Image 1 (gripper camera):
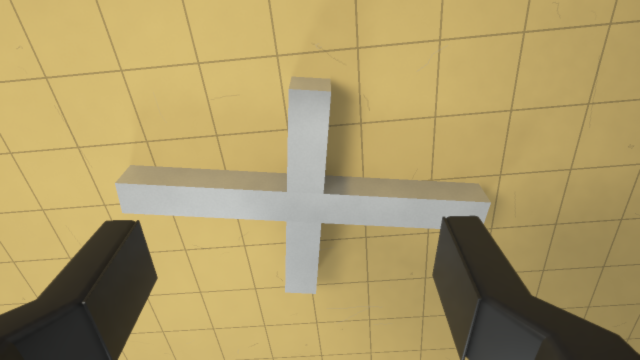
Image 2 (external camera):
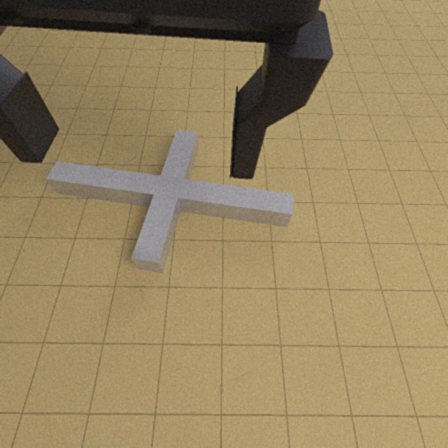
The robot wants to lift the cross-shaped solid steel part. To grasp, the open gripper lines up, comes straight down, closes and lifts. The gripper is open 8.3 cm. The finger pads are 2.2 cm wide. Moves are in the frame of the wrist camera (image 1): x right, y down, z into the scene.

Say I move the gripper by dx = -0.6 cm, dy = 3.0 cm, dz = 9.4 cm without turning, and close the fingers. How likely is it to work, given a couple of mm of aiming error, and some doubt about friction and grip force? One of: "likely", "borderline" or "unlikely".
borderline
